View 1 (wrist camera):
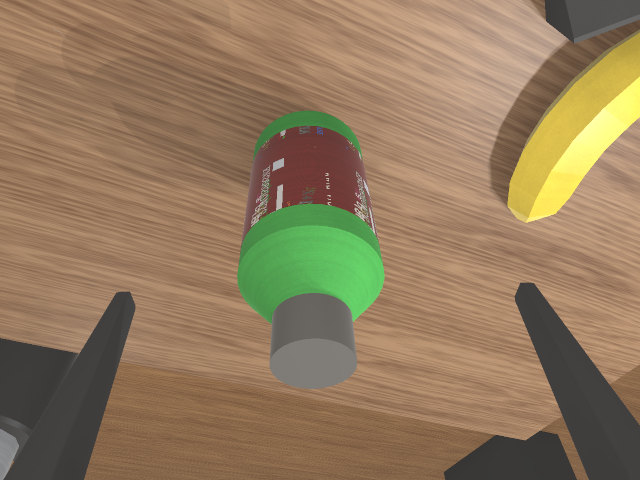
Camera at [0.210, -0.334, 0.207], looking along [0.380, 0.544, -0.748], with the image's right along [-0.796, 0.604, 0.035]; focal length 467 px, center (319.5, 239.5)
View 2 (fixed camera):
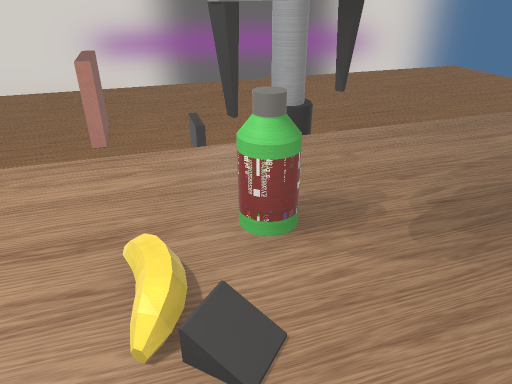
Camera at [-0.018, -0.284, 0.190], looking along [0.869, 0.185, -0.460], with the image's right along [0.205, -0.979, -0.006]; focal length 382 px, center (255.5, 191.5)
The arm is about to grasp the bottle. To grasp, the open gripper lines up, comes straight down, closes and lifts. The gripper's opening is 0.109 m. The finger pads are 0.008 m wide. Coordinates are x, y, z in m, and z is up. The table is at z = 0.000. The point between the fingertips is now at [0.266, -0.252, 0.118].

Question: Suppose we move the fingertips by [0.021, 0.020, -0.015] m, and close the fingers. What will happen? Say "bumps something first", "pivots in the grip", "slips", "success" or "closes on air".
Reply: success

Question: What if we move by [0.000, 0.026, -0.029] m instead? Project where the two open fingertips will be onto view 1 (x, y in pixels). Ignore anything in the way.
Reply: [214, 275] and [516, 268]

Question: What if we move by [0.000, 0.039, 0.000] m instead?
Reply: [231, 360] and [561, 351]
